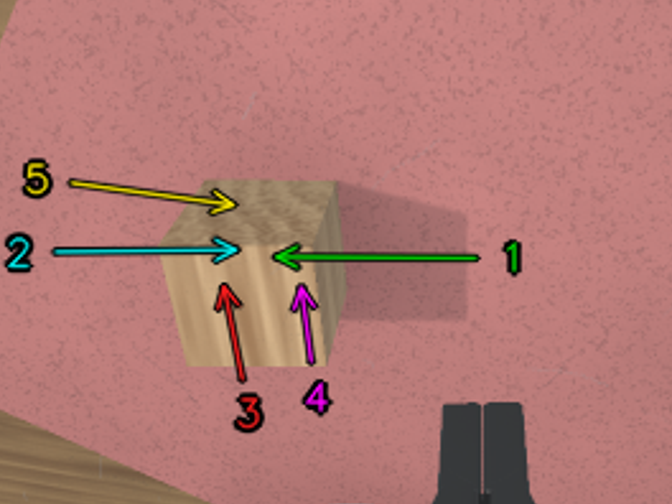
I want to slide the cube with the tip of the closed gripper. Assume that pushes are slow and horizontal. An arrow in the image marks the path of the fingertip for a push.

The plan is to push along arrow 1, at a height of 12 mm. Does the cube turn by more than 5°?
No
